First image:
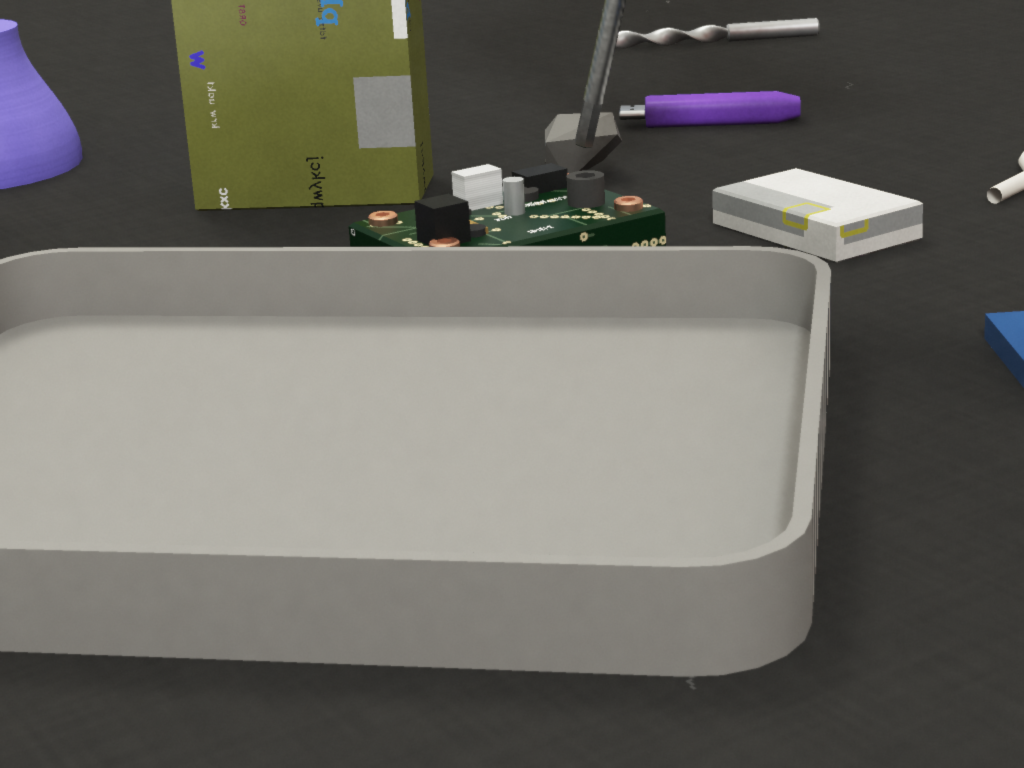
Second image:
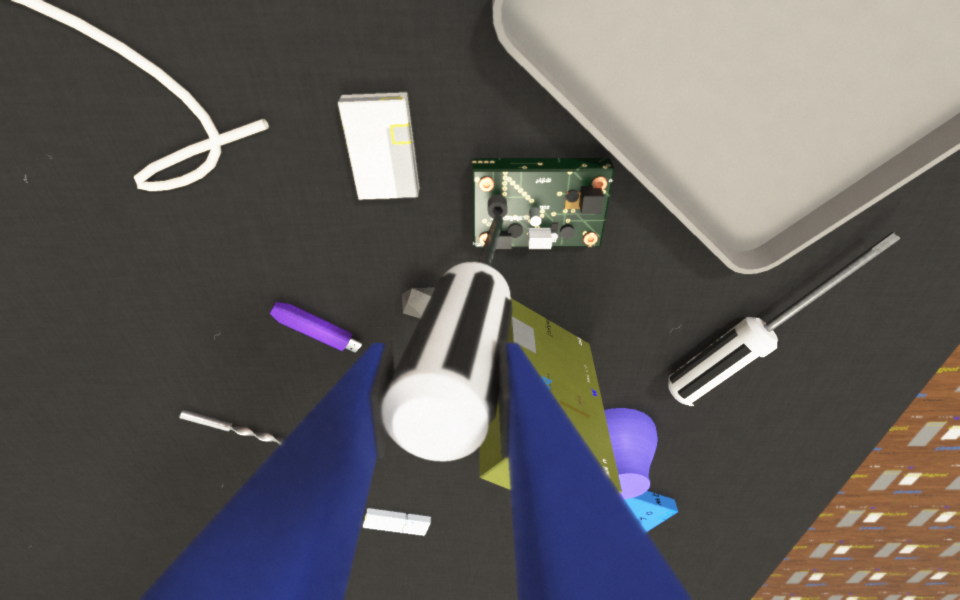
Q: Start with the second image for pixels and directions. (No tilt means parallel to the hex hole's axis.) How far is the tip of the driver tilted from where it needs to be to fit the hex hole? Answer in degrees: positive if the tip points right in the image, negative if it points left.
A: +6°
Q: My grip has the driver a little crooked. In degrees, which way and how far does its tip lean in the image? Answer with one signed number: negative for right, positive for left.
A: -6°
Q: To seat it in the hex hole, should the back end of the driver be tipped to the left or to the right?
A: right
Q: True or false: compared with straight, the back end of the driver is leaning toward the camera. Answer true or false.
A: true
